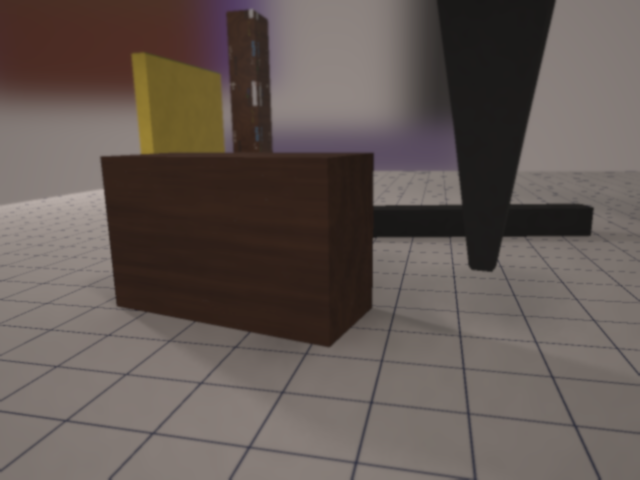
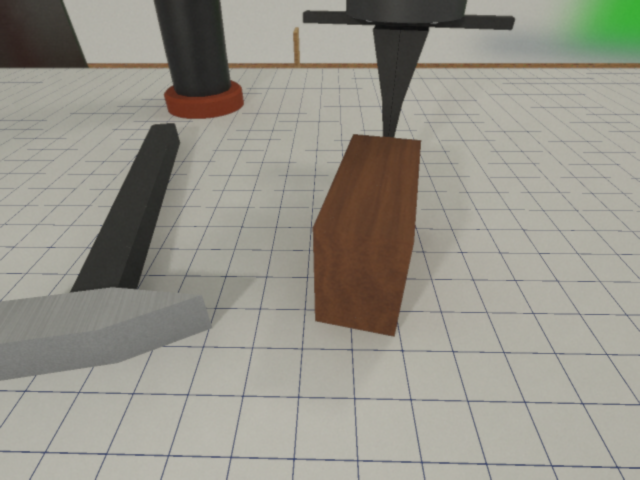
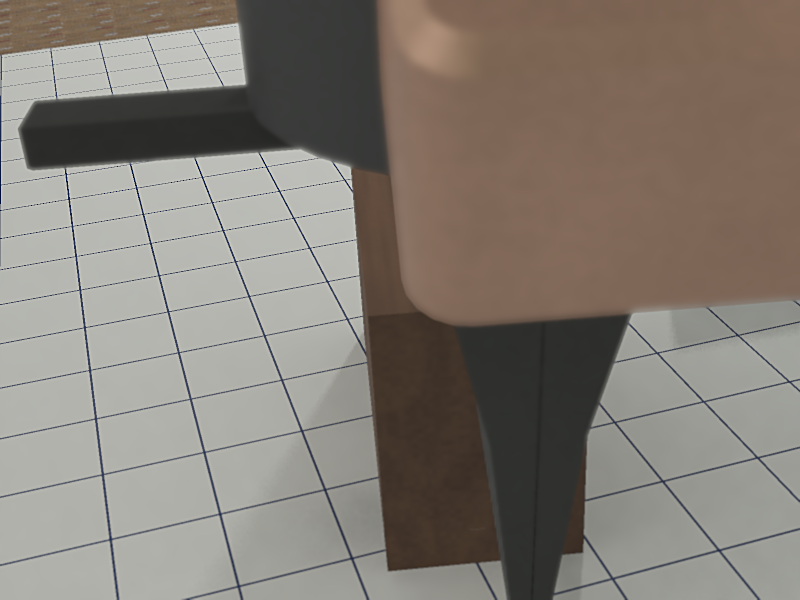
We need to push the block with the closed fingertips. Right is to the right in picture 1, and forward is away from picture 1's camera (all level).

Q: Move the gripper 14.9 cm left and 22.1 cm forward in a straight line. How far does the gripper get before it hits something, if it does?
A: About 4.0 cm
